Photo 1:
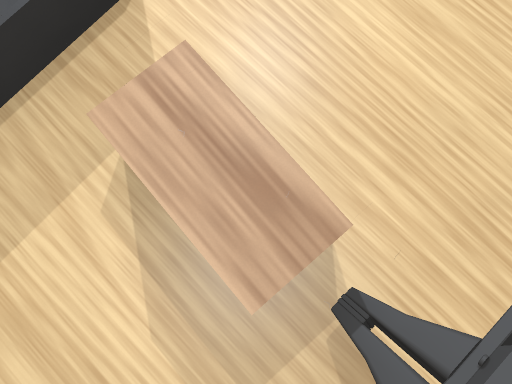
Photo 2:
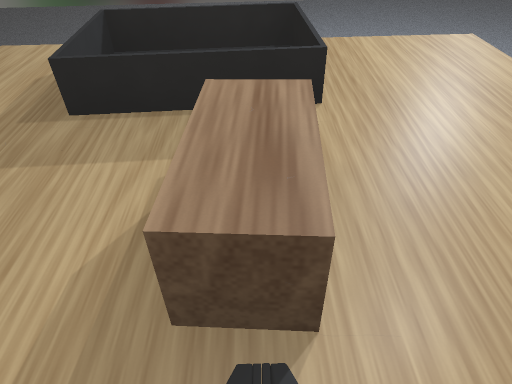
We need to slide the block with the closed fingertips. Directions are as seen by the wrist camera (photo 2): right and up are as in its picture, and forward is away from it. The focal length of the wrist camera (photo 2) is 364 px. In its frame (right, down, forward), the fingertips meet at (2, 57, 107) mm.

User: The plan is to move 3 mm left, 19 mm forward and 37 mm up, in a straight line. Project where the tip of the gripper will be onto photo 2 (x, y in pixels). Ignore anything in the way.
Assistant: (252, 248)

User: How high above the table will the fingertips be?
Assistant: 32 mm

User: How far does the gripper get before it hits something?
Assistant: About 25 mm

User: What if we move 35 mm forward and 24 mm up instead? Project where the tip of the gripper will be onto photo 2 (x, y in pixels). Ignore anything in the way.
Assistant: (260, 276)
